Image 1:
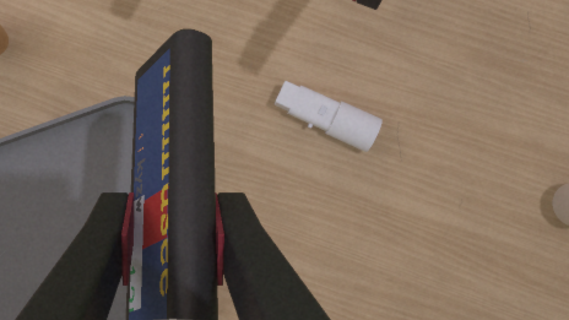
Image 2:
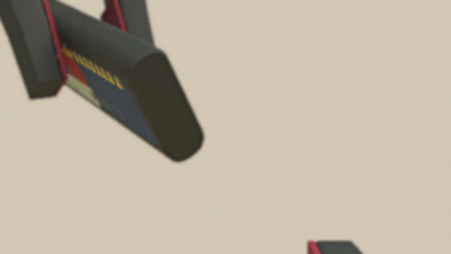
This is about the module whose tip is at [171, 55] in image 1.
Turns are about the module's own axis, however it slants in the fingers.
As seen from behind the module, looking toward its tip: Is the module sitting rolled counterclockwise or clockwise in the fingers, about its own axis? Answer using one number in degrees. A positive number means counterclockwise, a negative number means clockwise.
-28
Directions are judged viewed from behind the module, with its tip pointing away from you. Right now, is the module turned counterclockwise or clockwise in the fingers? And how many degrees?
28° clockwise
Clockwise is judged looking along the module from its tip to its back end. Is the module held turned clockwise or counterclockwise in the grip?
Counterclockwise
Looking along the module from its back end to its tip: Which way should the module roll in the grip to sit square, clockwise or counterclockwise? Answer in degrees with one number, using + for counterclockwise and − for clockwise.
28
